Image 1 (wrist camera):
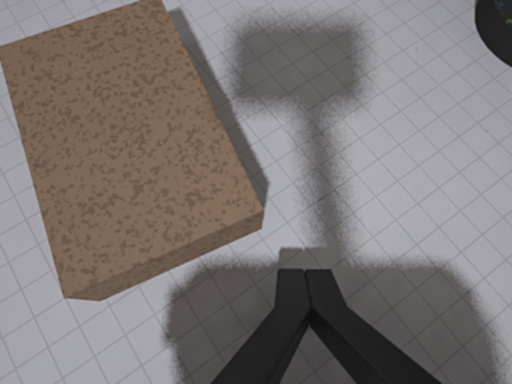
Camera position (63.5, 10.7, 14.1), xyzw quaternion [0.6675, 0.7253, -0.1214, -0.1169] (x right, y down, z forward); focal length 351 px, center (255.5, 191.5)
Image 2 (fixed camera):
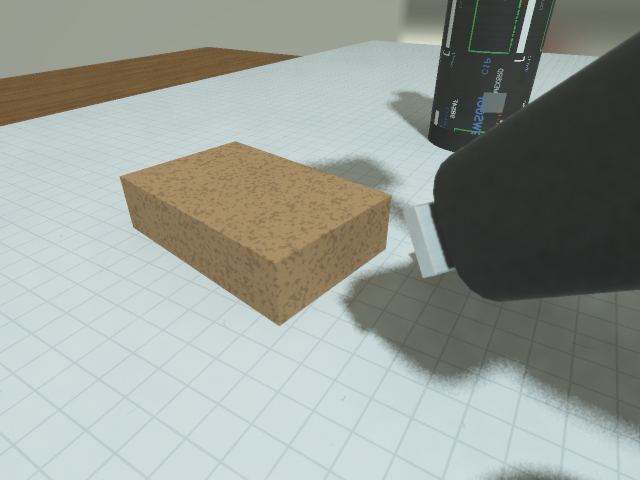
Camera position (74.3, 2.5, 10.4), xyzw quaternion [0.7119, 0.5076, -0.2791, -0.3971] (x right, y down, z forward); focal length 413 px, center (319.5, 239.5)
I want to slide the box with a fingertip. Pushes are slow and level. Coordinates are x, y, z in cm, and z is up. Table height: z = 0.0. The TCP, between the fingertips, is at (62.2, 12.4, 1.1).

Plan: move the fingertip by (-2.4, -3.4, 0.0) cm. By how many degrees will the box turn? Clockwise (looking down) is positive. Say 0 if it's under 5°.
0

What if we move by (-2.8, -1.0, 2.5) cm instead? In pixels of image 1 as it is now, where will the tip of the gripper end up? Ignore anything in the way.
(286, 180)

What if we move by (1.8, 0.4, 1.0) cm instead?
(317, 335)
